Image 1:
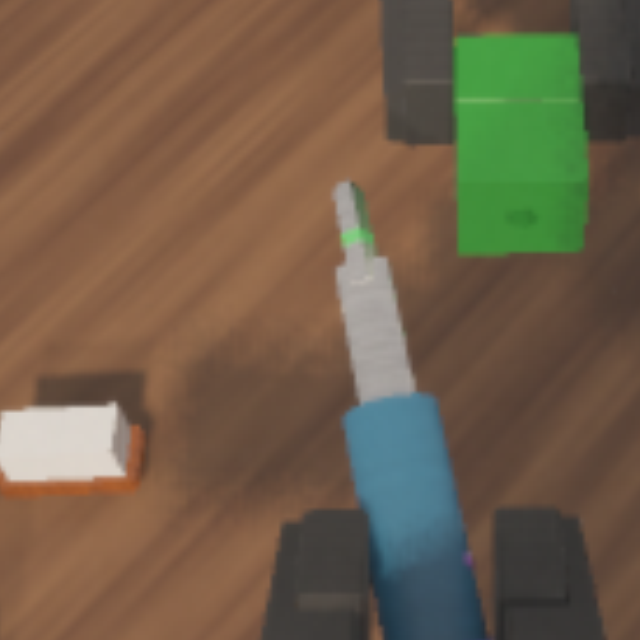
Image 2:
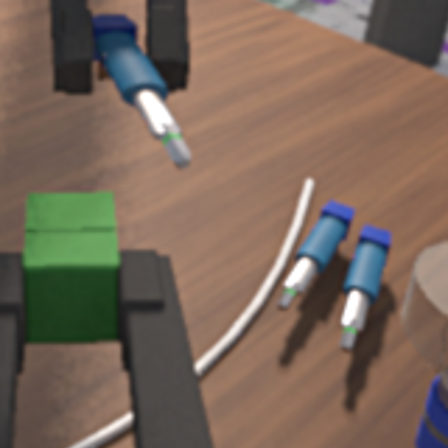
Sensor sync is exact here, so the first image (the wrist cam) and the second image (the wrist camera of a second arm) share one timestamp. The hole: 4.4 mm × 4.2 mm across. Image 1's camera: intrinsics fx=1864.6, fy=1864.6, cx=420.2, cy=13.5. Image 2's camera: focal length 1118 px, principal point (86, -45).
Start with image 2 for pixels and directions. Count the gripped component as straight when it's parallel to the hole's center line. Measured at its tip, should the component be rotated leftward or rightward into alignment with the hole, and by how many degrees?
Leftward, 10.0°
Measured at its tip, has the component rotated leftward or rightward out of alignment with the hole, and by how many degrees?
Rightward, 10.0°
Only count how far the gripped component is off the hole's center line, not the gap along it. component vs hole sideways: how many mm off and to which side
22.7 mm, right
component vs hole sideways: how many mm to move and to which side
22.7 mm, left
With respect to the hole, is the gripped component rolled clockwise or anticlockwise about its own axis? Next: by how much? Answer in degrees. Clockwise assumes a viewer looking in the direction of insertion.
Can't tell exactly from this view: probably between 25.0° clockwise and 13.0° anticlockwise. I'd look again from closer, or from another side.
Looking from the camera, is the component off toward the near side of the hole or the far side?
Near side
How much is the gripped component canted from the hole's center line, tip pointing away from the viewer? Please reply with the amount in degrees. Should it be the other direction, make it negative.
1.1
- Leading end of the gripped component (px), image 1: (345, 186)
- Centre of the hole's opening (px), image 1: (522, 218)
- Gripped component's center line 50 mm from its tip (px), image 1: (423, 578)
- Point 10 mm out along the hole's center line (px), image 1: (525, 286)
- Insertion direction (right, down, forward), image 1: [-0.01, -0.76, 0.65]
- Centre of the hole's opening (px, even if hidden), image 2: (70, 229)
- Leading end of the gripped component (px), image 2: (184, 163)
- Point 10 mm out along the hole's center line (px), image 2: (70, 202)
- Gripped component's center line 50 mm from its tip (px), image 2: (124, 59)
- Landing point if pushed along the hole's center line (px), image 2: (186, 171)
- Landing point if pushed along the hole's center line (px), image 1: (346, 165)
